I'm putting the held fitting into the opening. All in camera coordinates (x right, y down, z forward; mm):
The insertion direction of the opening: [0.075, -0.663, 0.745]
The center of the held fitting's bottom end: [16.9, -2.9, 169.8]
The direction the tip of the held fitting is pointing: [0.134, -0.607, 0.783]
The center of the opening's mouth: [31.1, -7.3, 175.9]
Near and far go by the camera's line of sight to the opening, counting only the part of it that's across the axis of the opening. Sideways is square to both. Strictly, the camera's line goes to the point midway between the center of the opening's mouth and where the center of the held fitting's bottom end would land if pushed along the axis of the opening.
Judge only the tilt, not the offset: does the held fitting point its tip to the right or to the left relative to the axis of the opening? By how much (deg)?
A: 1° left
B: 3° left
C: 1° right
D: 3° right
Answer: D

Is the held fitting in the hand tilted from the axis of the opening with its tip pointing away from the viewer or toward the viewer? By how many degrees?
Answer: away, 4°

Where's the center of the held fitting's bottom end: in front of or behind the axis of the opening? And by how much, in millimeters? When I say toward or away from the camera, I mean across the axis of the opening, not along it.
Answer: in front, 2.5 mm

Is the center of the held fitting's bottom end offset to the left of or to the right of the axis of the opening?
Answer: left
